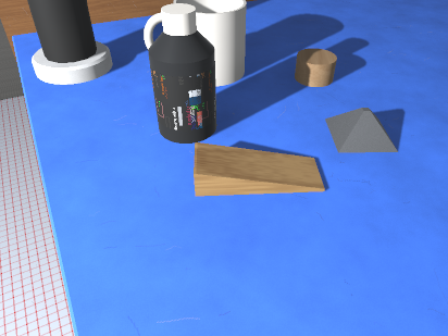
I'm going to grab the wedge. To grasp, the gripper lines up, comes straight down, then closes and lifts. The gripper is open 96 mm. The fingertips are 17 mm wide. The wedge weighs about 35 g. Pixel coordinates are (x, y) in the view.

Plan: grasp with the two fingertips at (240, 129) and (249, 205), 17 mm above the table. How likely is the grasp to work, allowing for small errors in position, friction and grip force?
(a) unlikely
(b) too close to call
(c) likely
b
